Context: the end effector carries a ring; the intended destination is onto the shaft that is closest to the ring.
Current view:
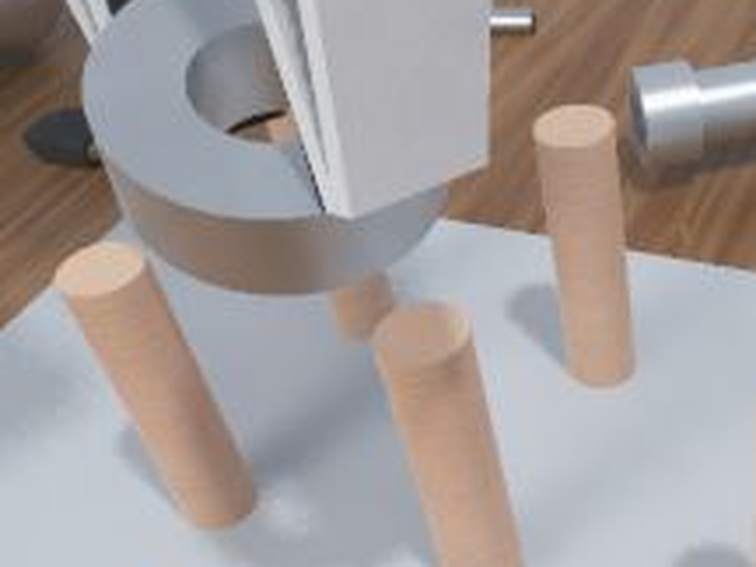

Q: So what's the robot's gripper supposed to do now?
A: Swing the ring's top 7° to the left and 18° away from the viewer, pivoting on its bottom. Shift the ring 9 mm to the right and 4 mm away from the viewer. Then push it straight on.
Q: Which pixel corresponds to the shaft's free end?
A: (420, 333)
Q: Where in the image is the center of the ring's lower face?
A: (287, 166)
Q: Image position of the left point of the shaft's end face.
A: (372, 346)
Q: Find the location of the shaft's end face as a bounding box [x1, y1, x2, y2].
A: [372, 302, 469, 366]
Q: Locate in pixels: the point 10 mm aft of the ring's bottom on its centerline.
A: (275, 97)
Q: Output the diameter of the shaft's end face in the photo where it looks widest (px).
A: 100
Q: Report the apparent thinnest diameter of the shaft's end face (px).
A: 62
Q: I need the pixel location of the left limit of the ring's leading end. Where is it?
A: (116, 193)
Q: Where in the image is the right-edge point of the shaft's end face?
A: (468, 320)
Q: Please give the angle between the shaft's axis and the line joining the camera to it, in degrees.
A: 51
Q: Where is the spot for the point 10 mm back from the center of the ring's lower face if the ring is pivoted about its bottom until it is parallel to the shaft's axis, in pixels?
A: (258, 81)
